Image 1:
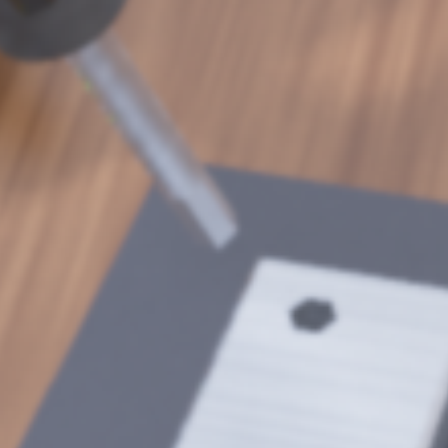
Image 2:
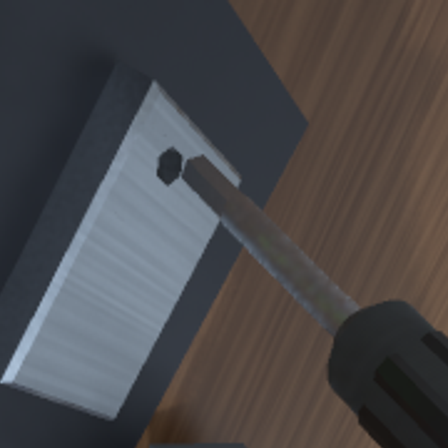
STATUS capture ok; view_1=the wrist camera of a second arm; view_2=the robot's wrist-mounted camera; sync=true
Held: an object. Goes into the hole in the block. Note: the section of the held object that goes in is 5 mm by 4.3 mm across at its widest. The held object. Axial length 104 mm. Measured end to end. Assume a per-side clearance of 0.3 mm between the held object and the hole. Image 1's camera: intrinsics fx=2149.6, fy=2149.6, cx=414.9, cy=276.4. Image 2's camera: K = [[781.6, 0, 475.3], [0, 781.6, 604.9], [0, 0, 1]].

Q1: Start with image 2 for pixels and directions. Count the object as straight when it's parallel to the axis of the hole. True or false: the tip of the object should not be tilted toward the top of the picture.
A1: True
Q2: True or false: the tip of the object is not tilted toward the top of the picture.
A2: False
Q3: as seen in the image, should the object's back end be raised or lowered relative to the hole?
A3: it should be raised.
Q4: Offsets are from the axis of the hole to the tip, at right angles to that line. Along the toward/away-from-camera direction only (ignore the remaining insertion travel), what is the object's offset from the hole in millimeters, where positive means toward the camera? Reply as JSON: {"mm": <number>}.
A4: {"mm": 9.1}
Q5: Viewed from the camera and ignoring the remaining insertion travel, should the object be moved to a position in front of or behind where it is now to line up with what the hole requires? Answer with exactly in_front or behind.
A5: behind
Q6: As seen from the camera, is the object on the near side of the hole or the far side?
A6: near
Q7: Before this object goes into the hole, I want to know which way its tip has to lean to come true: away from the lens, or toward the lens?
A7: Toward the lens
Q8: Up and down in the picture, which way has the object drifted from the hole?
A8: Up
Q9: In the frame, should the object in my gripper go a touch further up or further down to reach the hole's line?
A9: down
